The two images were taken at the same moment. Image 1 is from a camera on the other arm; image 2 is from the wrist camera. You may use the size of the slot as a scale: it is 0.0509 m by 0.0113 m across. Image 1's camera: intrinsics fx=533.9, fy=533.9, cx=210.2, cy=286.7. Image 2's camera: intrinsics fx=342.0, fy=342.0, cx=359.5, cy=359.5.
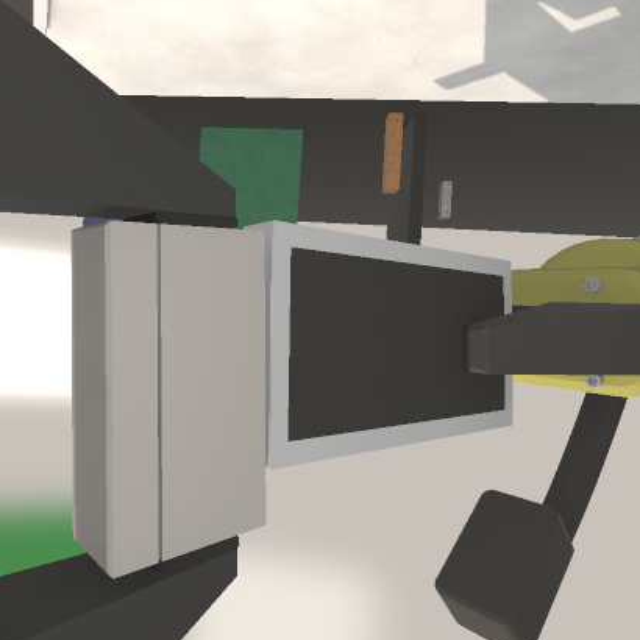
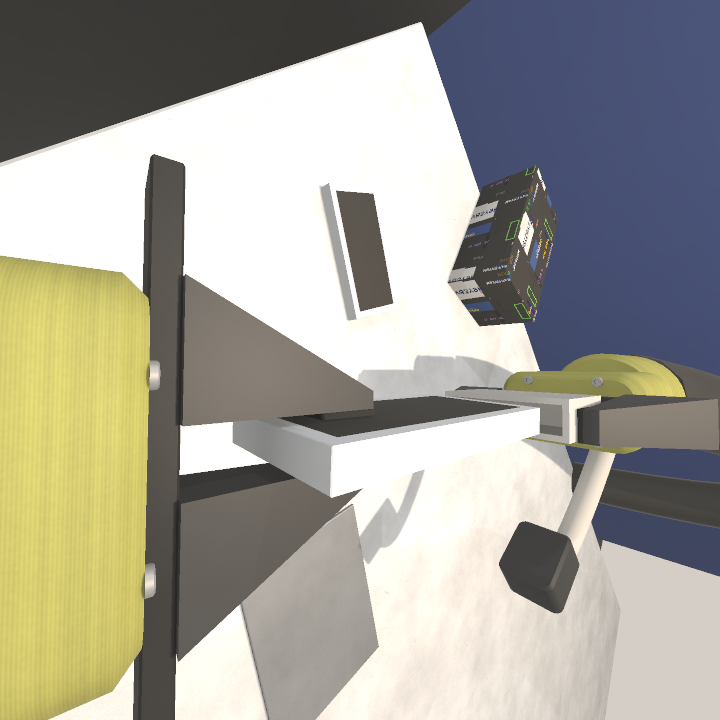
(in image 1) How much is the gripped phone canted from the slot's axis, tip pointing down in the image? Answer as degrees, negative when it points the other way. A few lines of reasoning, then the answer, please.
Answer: Tip at [254, 342]
50 mm back along its center line: [403, 341]
If it were straight, that would be at [403, 328]
The difference has a component of 13.0 px down in the image
At about 3.88 px/mm, that's 13.0 / 3.88 = 3.4 mm
Its back end leans asin(3.4 / 50) = 4° that way, so its tip points up in the image
Answer: -4

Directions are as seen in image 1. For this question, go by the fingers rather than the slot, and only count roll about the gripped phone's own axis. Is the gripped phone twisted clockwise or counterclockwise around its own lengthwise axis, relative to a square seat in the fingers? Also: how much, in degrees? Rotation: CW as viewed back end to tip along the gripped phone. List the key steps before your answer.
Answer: Across its tip, its midline runs from [252, 464] to [257, 223]
Square in the fingers, that would run from [249, 462] to [260, 222]
So it's rolled about 3° clockwise
Answer: 3° clockwise

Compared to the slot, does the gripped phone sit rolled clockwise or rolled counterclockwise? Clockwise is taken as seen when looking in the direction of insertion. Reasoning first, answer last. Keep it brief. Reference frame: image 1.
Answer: Across its tip, its midline runs from [252, 464] to [257, 223]
Matched to the slot, that would run from [249, 462] to [260, 222]
So it's rolled about 3° clockwise
Answer: clockwise
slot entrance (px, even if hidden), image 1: [239, 372]
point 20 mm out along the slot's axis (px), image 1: [310, 363]
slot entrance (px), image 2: [497, 413]
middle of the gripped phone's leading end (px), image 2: [479, 411]
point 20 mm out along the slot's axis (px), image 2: [469, 417]
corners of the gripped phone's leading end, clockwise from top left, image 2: [432, 394], [540, 407], [539, 433], [431, 414]
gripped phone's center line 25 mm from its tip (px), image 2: [445, 416]
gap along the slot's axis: 4.6 mm
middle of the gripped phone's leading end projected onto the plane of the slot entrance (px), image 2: [485, 410]
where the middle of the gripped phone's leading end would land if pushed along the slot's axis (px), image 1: [237, 343]

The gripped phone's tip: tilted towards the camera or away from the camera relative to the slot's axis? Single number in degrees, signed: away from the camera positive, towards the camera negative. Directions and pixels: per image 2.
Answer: 4
